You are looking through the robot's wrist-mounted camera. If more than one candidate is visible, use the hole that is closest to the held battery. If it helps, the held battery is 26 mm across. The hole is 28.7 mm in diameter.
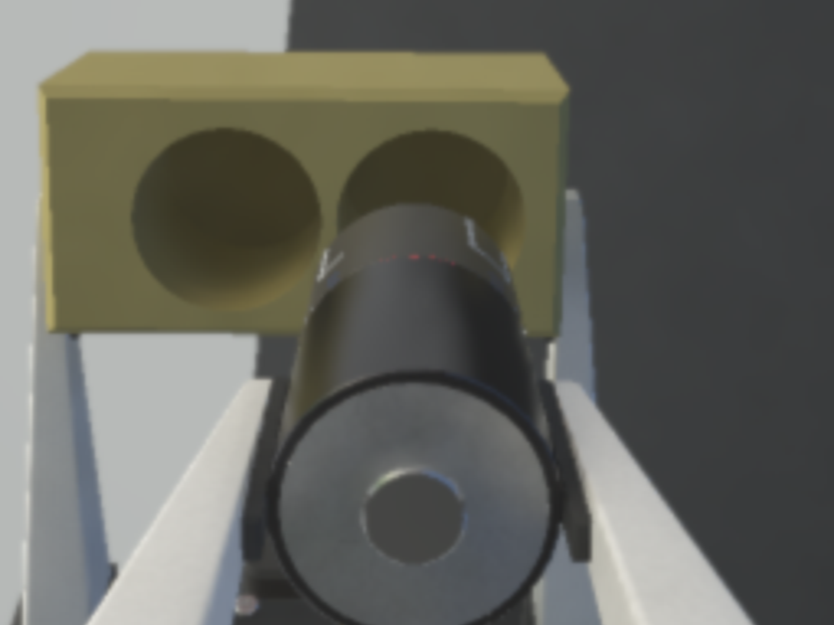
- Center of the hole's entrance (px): (431, 222)
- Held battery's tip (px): (413, 301)
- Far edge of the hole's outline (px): (437, 312)
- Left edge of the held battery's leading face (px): (312, 307)
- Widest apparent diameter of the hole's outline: 190 px
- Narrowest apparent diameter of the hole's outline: 182 px
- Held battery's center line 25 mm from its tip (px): (413, 386)
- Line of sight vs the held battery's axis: 21°
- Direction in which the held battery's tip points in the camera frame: [0.01, -0.16, 0.99]
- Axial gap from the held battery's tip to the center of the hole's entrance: 30 mm
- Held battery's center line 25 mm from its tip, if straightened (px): (417, 386)
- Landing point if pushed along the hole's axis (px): (410, 230)
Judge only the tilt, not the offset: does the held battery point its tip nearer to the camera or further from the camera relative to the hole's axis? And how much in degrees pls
0°
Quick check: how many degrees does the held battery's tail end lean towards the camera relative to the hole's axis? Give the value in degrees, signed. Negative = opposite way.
0
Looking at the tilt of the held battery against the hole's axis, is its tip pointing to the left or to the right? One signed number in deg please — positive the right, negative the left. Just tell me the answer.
1
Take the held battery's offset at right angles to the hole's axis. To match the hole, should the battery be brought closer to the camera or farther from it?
Closer
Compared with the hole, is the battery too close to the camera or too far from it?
Too far
